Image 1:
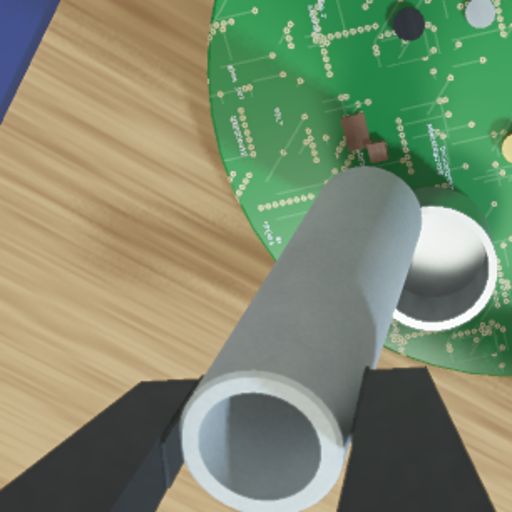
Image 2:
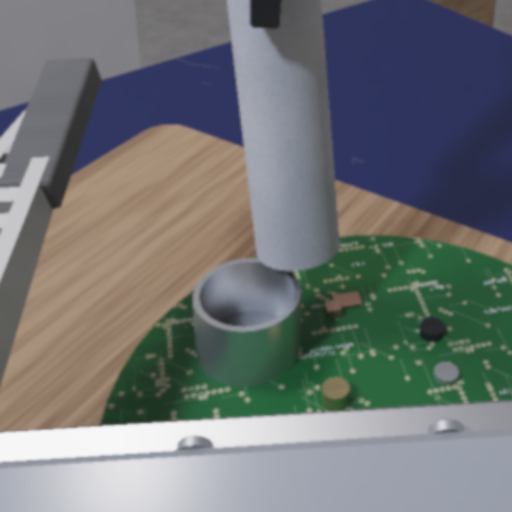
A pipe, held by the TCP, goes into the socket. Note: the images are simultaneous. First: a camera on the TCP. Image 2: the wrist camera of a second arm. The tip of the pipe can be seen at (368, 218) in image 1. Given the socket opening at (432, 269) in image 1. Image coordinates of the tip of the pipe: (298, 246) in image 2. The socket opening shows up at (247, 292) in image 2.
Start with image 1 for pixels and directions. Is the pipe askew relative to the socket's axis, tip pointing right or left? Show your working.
Tip at (368, 218)
50 mm back along its center line: (308, 344)
If it were straight, that would be at (347, 312)
The difference has a component of 35.8 px left
At about 7.33 px/mm, that's 35.8 / 7.33 = 4.9 mm
Its tail end leans asin(4.9 / 50) = 6° that way, so its tip points right
So: right
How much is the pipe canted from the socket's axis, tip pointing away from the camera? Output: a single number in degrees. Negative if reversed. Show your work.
If it were straight, the pipe would be seen about 15° from end-on
It's seen about 22° from end-on
Its tail end leans 22 - 15 = 7° away from the camera, so its tip points toward the camera
So: -7
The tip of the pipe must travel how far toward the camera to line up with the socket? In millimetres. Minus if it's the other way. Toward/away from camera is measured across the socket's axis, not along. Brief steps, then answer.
Image 1: tip at (368, 218), socket at (432, 269)
Image 2: tip at (298, 246), socket at (247, 292)
Let g be the gap along the axis, d the offset away from image 1's camera, and s the offset to the right in image 1
s ≈ -12.7 mm
In image 1 it looks -9.0 mm out along the axis: 0.3 g + 0.95 d + 0.1 s = -9.0
In image 2 it looks 9.5 mm out along the axis: 0.75 g + 0.16 d - 0.64 s = 9.5
Solving: g = 3.8 mm, d = -9.3 mm
So: -9.3
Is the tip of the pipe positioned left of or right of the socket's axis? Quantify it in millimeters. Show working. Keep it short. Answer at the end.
Tip at (368, 218), socket at (432, 269)
Gap along the axis ≈ 3.8 mm
Pushed straight in, it lands at (369, 213)
Its miss has a component of 69.0 px left
Scale that way ≈ 5.45 px/mm
Offset = 69.0 / 5.45 = 12.7 mm
So: left, 12.7 mm
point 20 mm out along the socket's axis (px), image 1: (432, 305)
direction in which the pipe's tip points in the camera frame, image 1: [0.08, -0.38, 0.92]
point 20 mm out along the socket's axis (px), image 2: (245, 220)
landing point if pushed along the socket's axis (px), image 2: (298, 259)
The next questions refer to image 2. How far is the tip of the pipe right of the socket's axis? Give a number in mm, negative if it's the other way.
11.7
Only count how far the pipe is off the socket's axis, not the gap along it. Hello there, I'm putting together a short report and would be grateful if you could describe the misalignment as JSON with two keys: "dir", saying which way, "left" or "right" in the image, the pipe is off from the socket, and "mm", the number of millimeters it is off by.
{"dir": "right", "mm": 11.7}
